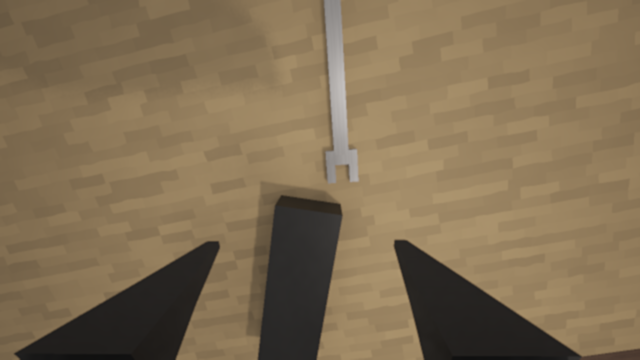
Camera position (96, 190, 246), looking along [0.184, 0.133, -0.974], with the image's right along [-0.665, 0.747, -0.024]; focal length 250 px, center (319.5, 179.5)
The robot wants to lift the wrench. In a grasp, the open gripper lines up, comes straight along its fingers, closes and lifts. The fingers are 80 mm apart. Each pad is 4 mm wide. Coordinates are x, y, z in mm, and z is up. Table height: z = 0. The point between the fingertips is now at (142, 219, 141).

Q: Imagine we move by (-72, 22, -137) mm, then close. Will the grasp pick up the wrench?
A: No.

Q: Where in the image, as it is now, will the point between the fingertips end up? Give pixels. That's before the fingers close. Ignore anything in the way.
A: (384, 137)

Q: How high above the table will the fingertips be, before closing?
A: 4 mm

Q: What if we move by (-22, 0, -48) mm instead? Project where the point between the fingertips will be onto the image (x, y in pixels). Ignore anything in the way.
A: (335, 182)

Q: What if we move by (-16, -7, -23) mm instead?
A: (319, 194)

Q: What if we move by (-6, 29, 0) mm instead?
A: (360, 272)

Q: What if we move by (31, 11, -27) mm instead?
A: (289, 268)
